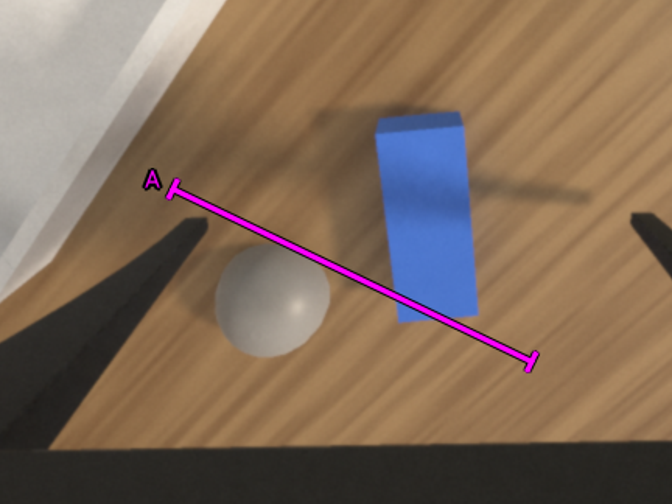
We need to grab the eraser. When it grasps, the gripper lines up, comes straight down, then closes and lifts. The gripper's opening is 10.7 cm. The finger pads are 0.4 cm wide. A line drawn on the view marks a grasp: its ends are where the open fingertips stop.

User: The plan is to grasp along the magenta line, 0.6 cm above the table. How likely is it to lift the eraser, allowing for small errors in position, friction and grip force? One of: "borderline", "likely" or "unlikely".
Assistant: unlikely
